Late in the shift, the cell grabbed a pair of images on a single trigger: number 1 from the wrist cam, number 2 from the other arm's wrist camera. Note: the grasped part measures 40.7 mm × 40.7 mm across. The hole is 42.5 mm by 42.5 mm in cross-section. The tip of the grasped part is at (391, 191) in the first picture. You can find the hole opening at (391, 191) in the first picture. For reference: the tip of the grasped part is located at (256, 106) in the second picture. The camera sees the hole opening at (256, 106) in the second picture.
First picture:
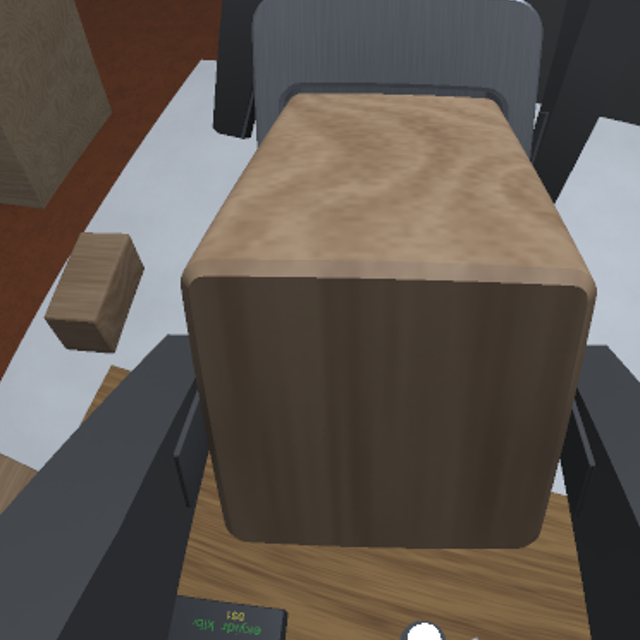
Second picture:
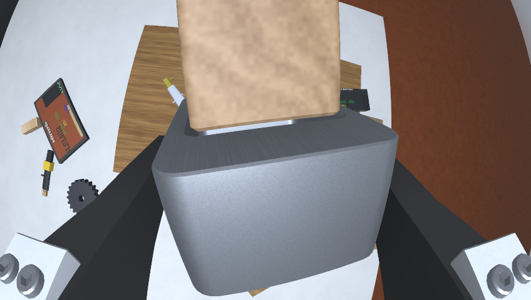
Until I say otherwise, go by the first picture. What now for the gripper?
It's lined up and straight, so push it straight in.
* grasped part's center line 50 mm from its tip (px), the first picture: (387, 321)
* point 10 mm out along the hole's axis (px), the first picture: (390, 209)
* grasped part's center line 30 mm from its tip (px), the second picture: (250, 14)
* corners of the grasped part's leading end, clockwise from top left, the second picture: (199, 102), (292, 92), (337, 114), (195, 132)
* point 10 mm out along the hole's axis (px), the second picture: (254, 76)
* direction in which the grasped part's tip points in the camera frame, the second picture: [0.06, 0.92, 0.40]
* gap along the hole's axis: 0.2 mm
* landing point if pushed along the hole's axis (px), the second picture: (256, 106)
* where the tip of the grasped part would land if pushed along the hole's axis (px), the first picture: (391, 191)
